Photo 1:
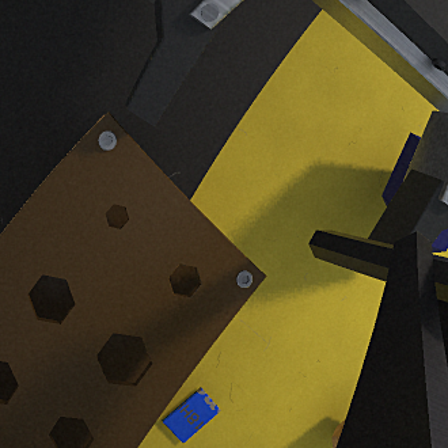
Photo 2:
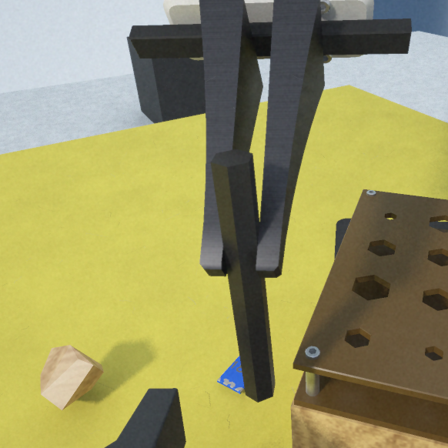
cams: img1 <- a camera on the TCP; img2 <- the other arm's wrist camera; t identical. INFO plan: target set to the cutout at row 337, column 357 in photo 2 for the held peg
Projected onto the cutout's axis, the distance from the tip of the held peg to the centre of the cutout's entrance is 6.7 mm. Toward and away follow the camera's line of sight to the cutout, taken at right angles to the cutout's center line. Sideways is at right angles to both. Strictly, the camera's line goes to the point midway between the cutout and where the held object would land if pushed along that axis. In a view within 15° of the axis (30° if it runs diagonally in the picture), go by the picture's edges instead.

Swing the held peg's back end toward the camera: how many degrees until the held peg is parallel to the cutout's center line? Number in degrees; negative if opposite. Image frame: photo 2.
0
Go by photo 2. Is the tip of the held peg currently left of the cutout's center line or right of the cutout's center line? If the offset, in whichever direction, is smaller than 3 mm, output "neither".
left
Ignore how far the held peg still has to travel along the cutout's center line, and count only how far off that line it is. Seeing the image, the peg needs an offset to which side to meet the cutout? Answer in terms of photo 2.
The right
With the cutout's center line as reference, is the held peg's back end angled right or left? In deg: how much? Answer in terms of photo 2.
1 deg left
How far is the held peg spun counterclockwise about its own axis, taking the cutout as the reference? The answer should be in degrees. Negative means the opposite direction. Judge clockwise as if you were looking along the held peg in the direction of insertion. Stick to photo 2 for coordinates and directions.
12
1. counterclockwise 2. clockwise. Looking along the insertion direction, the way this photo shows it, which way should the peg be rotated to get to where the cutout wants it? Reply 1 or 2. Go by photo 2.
2
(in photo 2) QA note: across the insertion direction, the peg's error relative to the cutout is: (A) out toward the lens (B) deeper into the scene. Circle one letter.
A
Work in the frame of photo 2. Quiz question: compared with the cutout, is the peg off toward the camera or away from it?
Toward it
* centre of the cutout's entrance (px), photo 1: [185, 281]
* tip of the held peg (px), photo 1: [322, 243]
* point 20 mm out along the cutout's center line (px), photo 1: [202, 296]
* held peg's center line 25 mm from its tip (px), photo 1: [367, 256]
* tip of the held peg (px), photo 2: [260, 389]
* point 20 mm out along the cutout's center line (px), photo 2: [360, 294]
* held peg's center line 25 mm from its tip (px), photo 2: [253, 328]
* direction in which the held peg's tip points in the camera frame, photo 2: [0.04, 0.85, 0.52]
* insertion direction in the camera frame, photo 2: [0.01, 0.85, 0.53]
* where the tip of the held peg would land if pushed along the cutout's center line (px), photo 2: [261, 403]
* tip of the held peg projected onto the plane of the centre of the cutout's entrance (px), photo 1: [312, 241]
